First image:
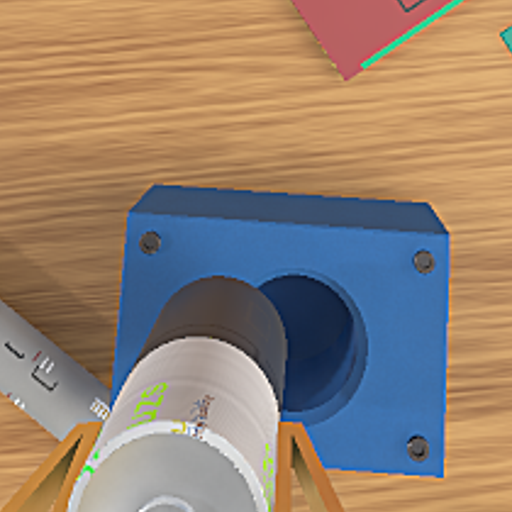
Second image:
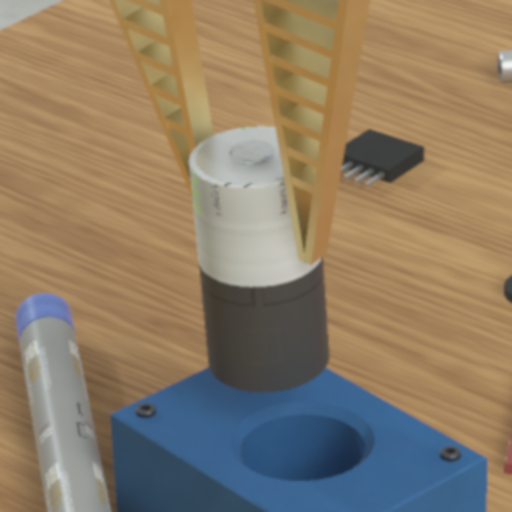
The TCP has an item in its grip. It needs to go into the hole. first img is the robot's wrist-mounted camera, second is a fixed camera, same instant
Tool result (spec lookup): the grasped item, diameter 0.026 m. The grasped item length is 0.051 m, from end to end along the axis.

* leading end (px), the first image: [218, 346]
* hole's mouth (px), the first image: [293, 346]
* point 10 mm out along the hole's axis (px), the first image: [293, 368]
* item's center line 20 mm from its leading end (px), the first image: [203, 403]
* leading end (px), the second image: [269, 360]
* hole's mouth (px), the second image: [302, 440]
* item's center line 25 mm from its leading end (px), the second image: [261, 260]
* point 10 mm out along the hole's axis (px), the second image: [301, 400]
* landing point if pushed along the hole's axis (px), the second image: [270, 407]
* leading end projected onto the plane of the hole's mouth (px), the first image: [225, 321]

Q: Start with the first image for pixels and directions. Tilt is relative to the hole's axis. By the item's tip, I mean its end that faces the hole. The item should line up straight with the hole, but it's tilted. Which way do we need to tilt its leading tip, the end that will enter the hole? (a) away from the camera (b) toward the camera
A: a

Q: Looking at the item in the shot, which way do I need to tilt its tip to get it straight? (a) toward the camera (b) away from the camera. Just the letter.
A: b

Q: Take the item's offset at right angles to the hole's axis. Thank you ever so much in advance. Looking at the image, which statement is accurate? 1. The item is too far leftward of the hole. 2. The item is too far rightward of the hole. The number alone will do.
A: 1

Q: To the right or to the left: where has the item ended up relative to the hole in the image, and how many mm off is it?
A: To the left, 14.8 mm

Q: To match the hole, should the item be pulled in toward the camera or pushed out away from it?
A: Pushed out

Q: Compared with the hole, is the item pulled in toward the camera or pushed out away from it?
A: Pulled in

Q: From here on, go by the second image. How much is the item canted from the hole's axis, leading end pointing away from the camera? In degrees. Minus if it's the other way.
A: +1

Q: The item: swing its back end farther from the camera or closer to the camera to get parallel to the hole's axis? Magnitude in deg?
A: 1° farther

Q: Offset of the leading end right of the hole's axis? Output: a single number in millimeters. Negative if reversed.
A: -6.6
